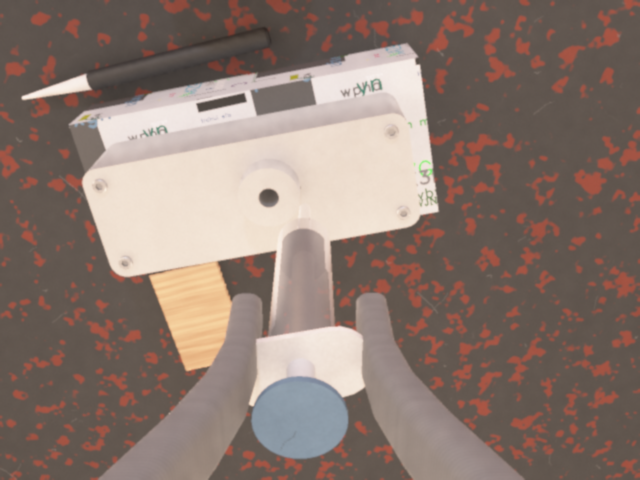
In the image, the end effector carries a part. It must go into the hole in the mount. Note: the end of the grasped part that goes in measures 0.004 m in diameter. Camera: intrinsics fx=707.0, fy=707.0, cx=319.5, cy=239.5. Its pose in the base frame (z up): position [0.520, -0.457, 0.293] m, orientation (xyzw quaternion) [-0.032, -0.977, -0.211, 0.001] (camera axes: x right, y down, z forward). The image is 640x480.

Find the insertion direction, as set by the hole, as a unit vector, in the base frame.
[0.00, 0.00, -1.00]
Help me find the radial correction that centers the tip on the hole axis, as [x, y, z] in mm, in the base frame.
[11.0, -1.6, 0.0]
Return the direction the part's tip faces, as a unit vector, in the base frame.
[-0.01, 0.00, -1.00]
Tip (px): [304, 208]
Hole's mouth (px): [268, 198]
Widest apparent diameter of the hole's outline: 21 px
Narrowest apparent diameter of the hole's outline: 19 px
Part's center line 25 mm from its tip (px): [303, 243]
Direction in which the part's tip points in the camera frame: [-0.01, -0.42, 0.91]
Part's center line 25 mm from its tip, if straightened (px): [304, 243]
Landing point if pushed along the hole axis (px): [304, 200]
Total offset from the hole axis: 11.1 mm
